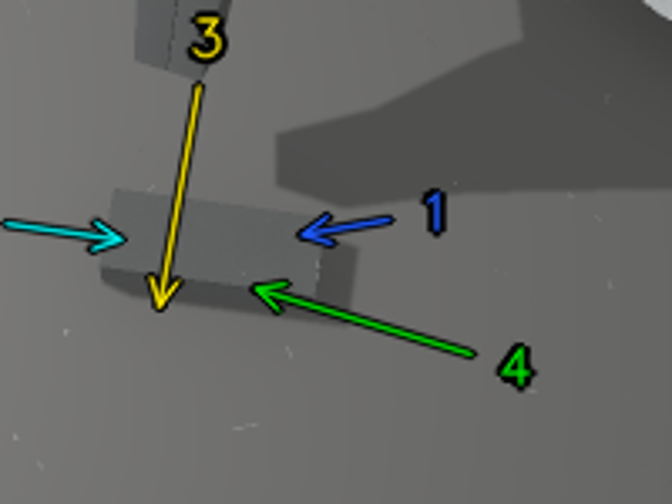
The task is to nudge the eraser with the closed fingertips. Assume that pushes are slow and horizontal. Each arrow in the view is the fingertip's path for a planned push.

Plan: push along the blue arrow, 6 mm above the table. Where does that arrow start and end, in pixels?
From (389, 219) to (303, 234)

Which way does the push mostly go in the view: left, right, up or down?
left

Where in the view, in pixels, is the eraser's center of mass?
(212, 250)

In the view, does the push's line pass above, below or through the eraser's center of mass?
Through it

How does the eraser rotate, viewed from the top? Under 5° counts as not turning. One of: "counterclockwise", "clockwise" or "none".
none
